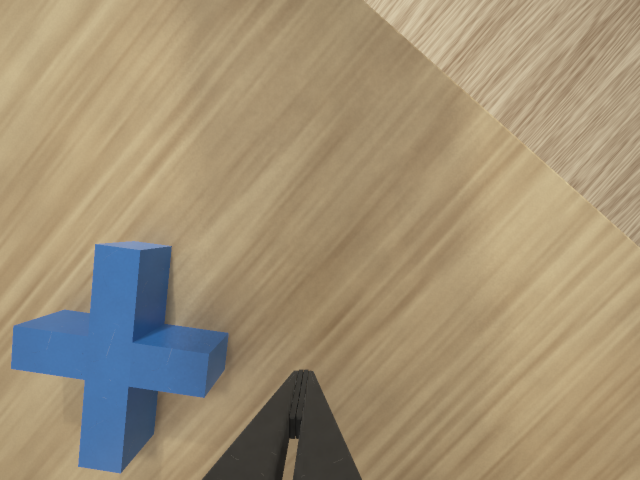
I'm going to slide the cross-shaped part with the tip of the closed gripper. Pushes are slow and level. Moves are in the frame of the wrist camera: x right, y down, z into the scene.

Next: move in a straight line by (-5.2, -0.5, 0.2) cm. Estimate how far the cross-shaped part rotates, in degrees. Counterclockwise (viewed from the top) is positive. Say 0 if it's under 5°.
0

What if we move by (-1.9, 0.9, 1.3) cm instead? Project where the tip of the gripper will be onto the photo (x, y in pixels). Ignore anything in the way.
(264, 381)
